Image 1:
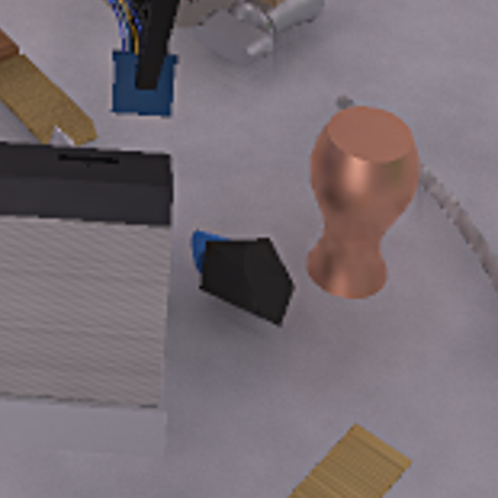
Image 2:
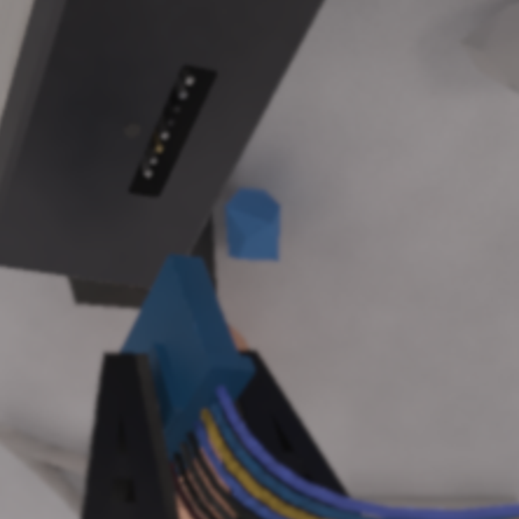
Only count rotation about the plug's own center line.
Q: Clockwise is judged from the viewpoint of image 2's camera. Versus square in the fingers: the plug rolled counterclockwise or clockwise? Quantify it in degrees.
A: 13° clockwise
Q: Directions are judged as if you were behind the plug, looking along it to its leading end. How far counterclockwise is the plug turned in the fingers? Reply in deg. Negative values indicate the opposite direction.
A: -13
